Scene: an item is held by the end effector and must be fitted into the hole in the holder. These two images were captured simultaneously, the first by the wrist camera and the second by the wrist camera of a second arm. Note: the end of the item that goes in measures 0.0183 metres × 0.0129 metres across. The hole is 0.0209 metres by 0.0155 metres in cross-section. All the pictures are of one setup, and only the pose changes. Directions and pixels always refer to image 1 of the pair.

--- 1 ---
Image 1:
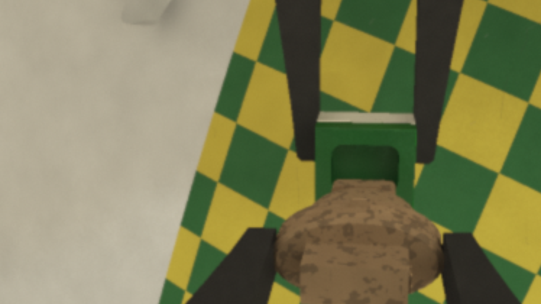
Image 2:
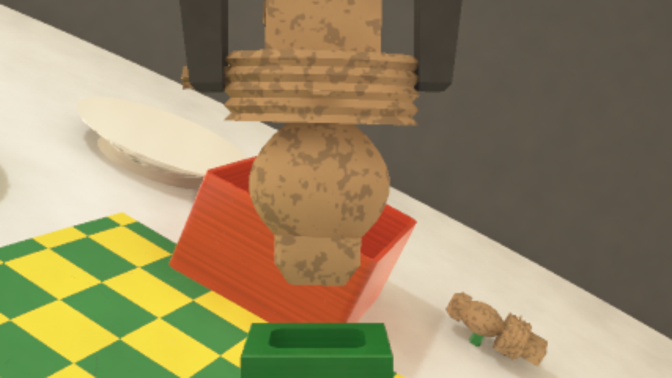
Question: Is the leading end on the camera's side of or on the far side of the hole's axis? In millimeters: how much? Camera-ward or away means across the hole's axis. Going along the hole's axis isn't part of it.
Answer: far side, 5 mm

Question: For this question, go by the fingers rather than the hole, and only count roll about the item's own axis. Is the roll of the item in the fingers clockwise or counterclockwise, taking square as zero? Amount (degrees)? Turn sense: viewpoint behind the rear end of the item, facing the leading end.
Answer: 0.0 degrees

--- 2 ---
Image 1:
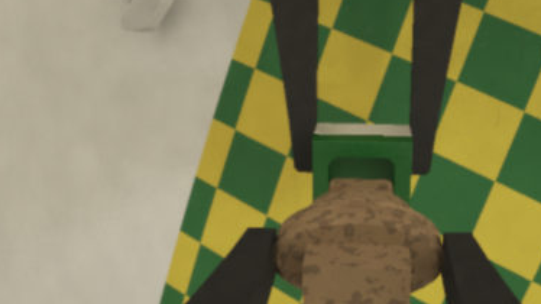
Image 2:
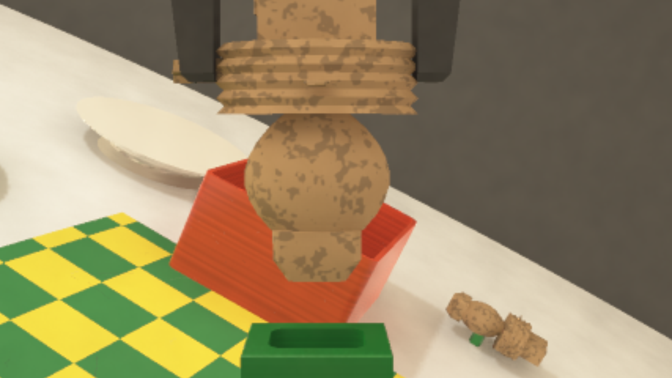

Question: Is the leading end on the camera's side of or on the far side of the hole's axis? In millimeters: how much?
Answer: 0 mm

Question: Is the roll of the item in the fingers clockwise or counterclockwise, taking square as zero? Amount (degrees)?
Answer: 0.0 degrees

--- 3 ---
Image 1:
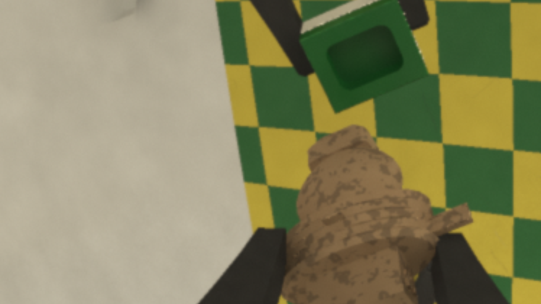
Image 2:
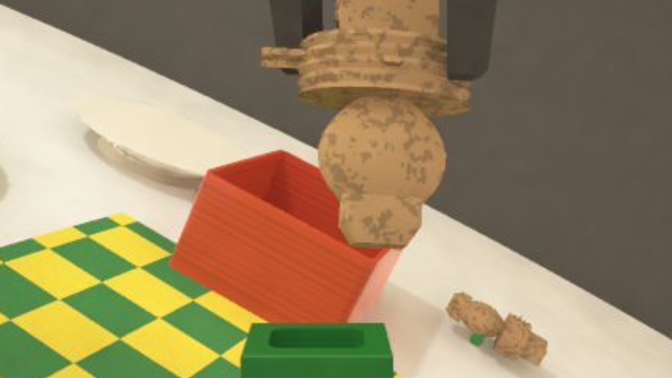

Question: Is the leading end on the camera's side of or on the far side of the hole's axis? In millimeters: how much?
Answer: far side, 19 mm

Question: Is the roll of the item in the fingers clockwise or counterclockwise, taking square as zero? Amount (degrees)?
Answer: counterclockwise, 26.4 degrees

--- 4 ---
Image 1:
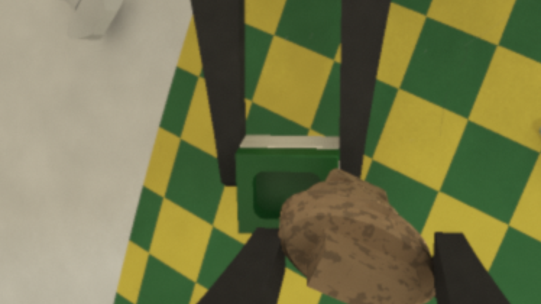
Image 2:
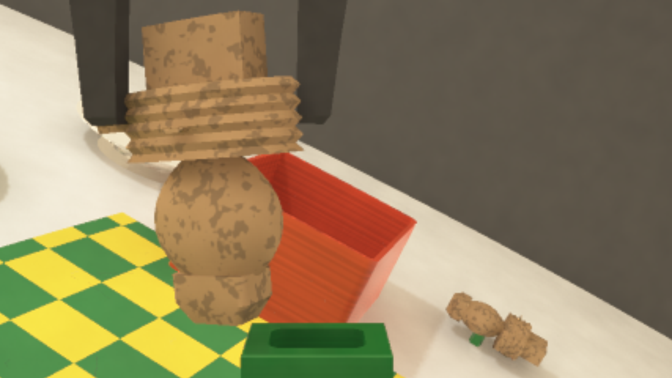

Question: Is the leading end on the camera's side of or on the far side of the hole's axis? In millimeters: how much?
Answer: camera's side, 6 mm

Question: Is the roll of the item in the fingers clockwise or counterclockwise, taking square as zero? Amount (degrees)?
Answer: clockwise, 25.9 degrees
